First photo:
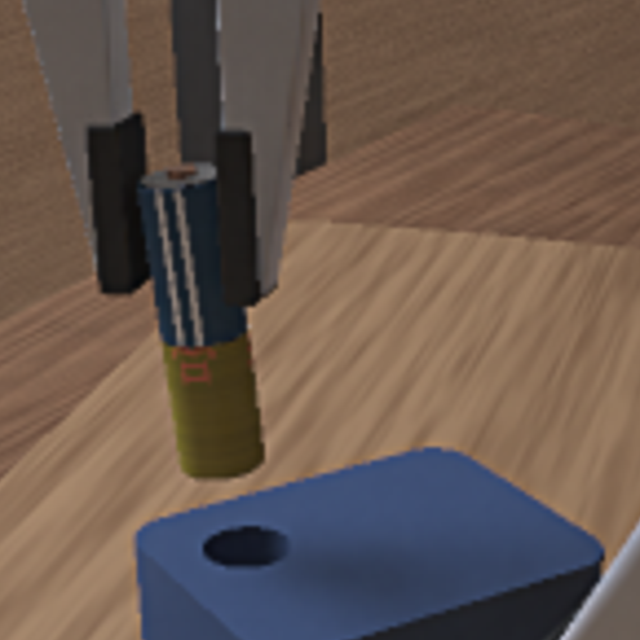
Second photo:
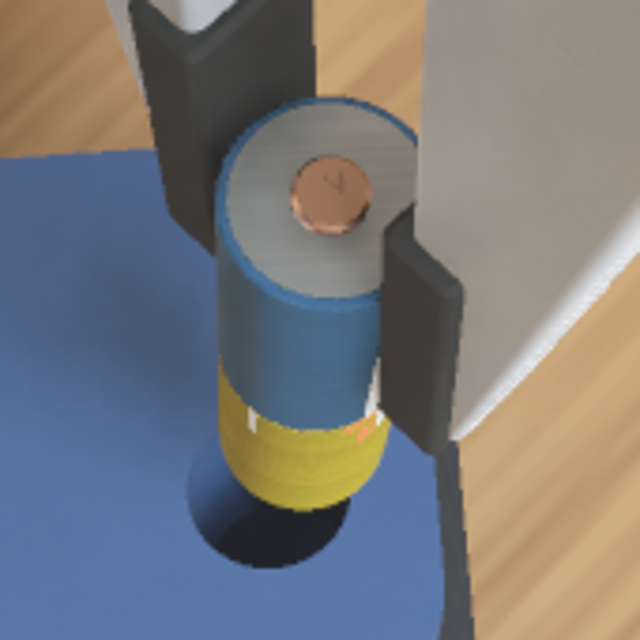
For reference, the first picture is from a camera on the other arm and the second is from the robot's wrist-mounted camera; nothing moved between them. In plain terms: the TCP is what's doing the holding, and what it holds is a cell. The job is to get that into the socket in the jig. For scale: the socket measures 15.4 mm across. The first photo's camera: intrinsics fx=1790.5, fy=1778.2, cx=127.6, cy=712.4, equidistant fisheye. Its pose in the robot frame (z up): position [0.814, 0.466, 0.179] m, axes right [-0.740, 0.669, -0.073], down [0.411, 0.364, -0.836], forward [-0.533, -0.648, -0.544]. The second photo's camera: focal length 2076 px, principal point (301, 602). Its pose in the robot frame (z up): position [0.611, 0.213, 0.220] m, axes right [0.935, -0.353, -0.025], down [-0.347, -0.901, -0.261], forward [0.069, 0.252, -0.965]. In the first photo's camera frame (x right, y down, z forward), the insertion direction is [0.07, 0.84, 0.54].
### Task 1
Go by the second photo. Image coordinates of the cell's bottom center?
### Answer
(302, 429)

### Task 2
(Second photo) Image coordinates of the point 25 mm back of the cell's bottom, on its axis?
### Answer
(314, 333)

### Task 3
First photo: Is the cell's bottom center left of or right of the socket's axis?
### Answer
Left

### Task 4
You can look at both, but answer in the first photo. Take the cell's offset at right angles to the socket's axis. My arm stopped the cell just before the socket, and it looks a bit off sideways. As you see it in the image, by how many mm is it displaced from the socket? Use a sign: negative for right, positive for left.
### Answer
+3.3 mm

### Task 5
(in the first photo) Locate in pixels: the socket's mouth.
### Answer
(246, 547)

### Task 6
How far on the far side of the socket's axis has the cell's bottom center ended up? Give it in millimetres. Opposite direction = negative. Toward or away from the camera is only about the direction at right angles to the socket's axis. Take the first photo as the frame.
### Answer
-1.3

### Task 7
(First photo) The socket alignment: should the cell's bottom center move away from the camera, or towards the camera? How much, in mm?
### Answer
1.3 mm away

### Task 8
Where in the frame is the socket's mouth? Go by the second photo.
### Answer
(268, 489)

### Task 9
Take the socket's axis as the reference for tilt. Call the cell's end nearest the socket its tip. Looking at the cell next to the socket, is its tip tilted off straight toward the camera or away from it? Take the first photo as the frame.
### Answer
Its tip is tilted off toward the camera.

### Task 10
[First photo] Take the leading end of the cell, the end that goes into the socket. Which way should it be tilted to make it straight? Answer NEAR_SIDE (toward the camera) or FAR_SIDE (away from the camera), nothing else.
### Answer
FAR_SIDE

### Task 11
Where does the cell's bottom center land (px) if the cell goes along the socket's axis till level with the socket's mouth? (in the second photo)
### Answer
(306, 490)

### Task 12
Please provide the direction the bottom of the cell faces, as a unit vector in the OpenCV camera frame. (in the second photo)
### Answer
[-0.03, 0.20, 0.98]

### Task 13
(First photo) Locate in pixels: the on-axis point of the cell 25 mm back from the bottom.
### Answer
(203, 323)

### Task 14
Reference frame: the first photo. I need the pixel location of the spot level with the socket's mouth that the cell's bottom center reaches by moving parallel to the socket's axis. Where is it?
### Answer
(227, 551)

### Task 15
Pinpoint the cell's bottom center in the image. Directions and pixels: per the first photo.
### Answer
(223, 464)

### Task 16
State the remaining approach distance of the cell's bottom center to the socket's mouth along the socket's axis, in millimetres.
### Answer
16.6 mm

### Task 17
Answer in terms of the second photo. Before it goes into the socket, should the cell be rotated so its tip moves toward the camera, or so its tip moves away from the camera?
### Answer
It should be rotated so its tip moves toward the camera.
